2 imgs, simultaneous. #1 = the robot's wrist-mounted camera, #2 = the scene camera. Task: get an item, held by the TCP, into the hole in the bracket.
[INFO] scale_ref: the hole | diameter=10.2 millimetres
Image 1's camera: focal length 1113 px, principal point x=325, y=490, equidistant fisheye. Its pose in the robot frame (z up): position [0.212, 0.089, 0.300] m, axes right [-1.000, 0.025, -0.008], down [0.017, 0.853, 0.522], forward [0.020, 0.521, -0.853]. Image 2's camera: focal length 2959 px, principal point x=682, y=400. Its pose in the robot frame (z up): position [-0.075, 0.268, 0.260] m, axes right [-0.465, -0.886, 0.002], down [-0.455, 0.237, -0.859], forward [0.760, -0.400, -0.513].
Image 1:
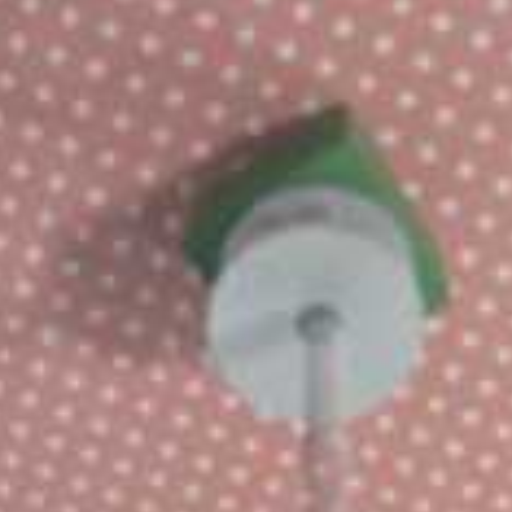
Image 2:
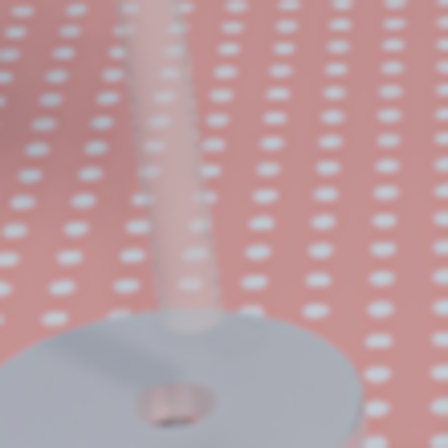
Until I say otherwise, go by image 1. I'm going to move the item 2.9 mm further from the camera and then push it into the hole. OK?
No. Tilt the item's back end 3 degrees nearer to the camera, pivoting on its tip. Then make that move, and guide it straight in.
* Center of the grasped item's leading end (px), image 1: x=322, y=335
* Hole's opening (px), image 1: x=317, y=325
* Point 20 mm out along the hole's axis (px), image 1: x=316, y=365
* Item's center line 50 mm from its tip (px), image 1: x=327, y=469
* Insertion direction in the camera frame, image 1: [0.01, -0.52, 0.85]
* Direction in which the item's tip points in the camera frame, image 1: [-0.02, -0.56, 0.83]
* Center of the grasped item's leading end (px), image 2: x=191, y=316
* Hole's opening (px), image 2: x=174, y=404
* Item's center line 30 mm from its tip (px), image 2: x=160, y=85
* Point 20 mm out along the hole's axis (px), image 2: x=159, y=254
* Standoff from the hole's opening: 11.8 mm
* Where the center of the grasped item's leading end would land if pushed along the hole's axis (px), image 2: x=200, y=403
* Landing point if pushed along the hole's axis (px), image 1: x=323, y=313
